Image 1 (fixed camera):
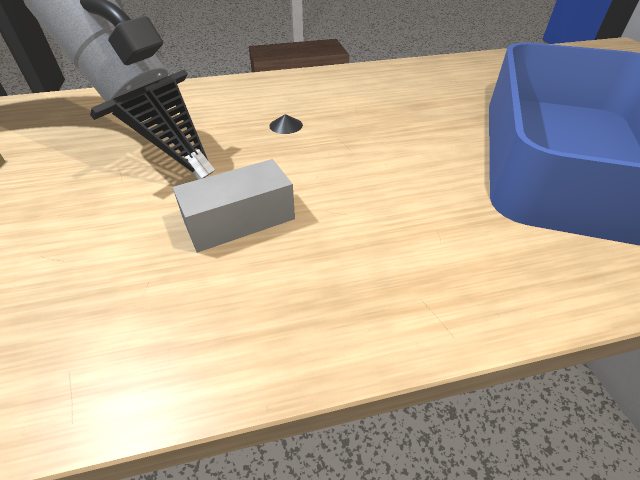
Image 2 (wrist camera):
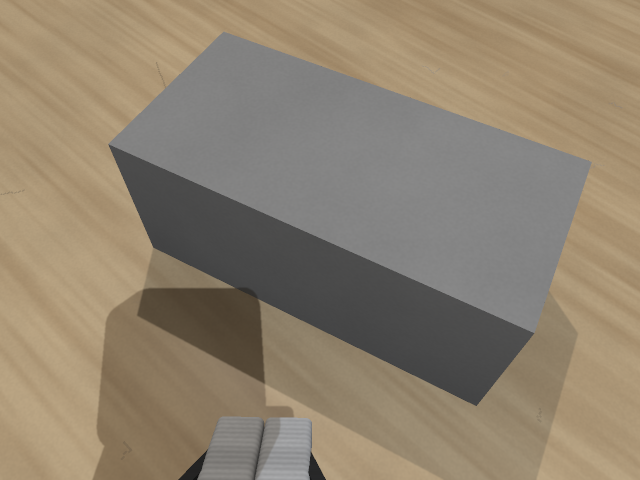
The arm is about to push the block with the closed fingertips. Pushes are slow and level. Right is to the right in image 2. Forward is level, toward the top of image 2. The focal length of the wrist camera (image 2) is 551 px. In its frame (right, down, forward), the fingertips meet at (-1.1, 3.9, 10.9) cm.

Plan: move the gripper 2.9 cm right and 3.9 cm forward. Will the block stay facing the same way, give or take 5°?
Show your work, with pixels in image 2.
The push goes from (265, 436) to (396, 269).
In image 2, it goes mostly up.
The center of mass is at (344, 210).
The push's line passes right of the center of mass.
Pushing up, right of the center of mass, turns it counterclockwise.
Answer: No.
